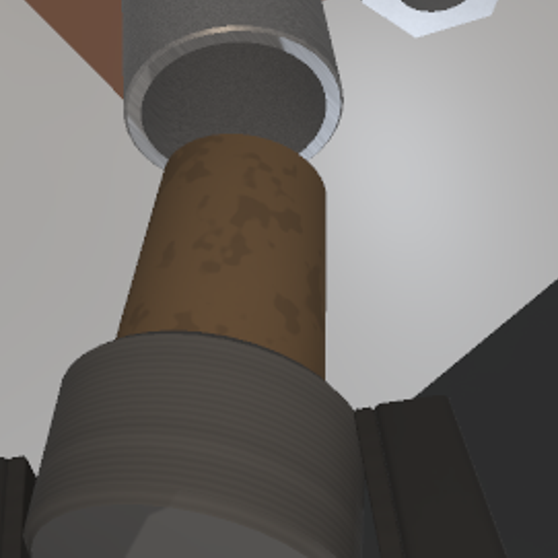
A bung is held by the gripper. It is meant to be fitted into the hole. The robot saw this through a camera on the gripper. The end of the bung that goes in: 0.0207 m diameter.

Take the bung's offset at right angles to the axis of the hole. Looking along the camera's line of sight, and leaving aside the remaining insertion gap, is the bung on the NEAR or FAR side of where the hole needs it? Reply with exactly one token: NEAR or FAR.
FAR
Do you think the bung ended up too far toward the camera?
No
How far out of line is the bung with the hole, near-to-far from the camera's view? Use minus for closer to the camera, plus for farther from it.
+7.0 mm
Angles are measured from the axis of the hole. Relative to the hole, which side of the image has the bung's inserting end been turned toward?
Right
